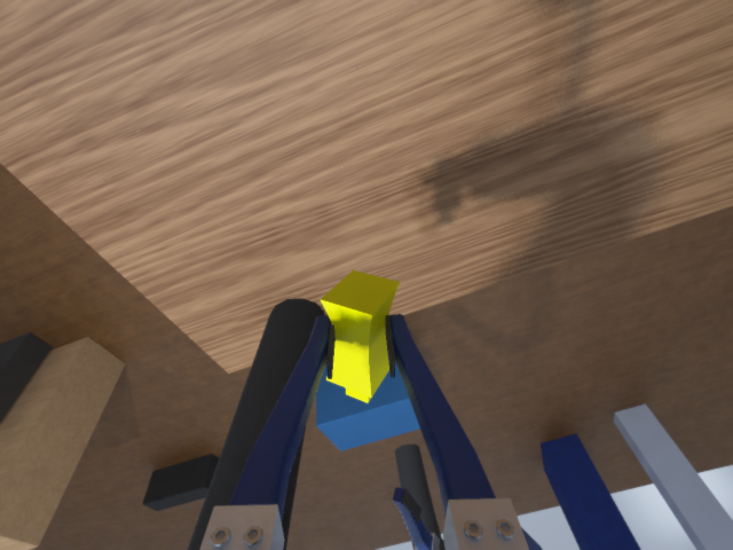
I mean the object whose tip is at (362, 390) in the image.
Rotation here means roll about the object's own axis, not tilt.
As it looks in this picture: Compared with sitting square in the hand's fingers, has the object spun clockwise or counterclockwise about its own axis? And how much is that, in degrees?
Clockwise, 29°
